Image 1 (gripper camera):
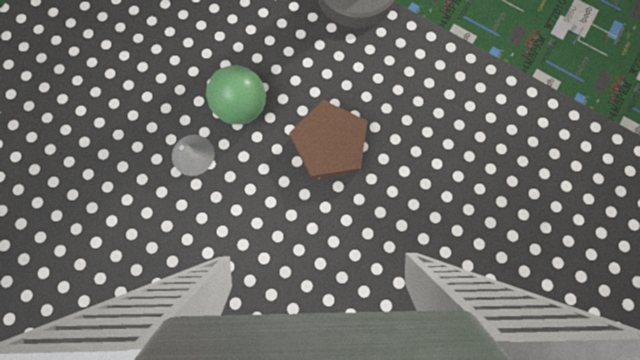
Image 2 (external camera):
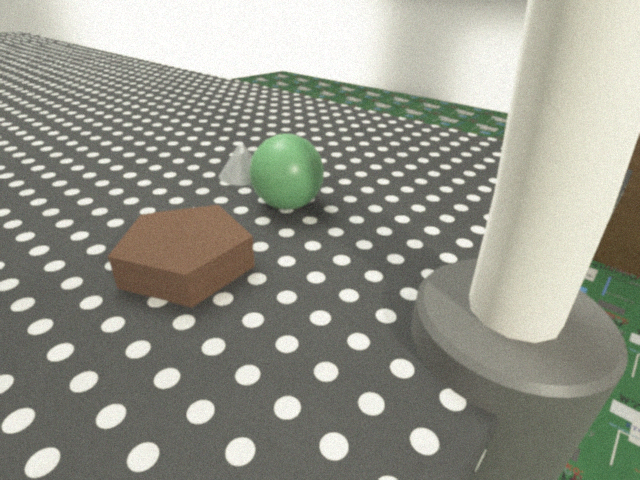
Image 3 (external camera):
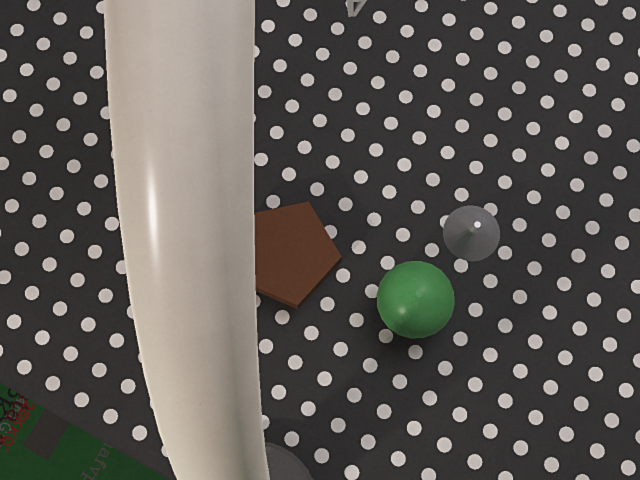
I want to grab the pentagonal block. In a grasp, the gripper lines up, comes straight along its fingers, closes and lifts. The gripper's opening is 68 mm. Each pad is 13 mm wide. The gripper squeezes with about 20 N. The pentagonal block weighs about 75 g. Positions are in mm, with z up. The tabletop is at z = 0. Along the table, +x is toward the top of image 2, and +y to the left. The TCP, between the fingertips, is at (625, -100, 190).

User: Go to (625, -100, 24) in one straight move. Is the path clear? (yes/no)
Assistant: yes
